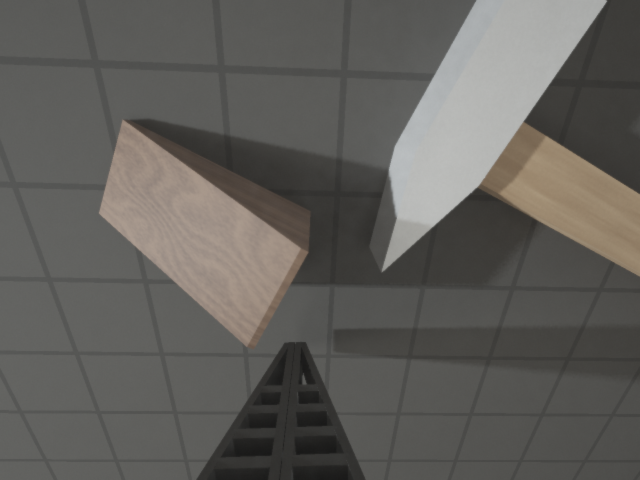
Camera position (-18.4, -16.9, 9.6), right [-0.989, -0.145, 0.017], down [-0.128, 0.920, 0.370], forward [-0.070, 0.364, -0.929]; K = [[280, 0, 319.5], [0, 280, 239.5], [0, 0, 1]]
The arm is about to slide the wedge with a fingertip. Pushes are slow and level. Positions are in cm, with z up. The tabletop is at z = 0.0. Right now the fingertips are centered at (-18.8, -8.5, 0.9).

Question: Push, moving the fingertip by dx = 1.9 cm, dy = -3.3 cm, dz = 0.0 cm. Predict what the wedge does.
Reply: It slides along with almost no turn.

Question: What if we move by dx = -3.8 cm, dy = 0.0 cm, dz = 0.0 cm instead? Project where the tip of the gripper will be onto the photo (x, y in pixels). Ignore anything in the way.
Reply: (387, 363)
